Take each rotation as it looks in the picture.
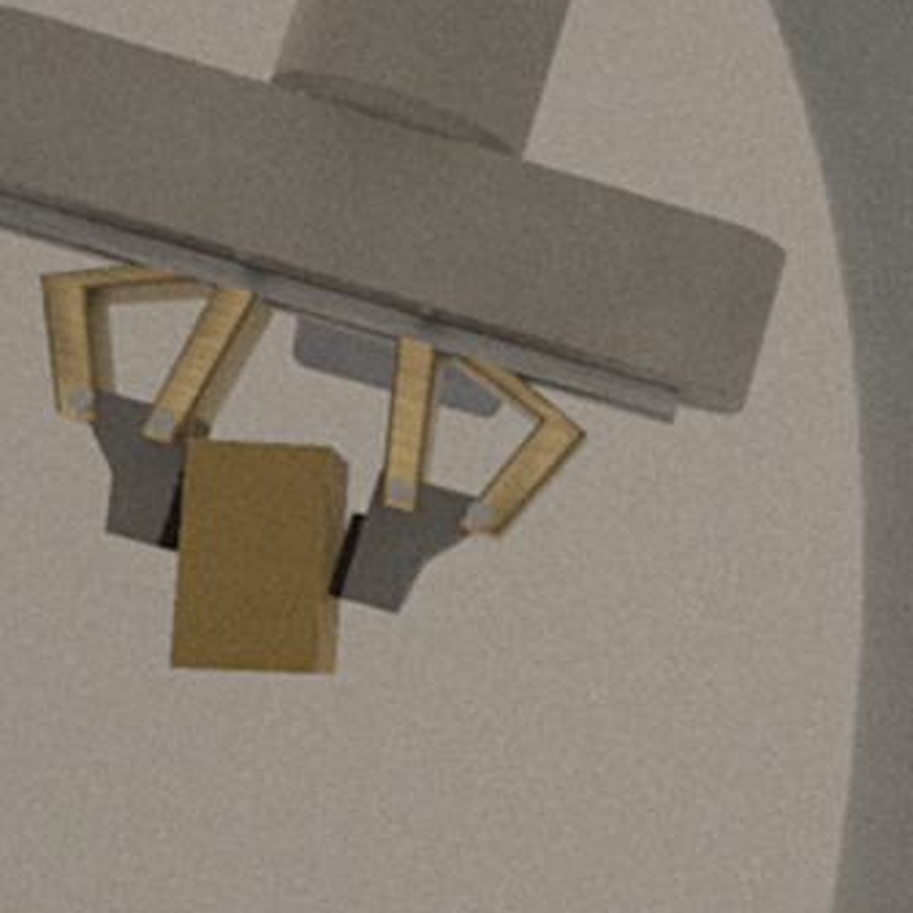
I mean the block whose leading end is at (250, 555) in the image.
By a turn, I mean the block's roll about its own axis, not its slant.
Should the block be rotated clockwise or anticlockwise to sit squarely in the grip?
Clockwise
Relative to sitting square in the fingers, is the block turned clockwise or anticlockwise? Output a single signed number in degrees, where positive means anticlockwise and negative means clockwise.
13.1
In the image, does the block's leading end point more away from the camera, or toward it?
Toward
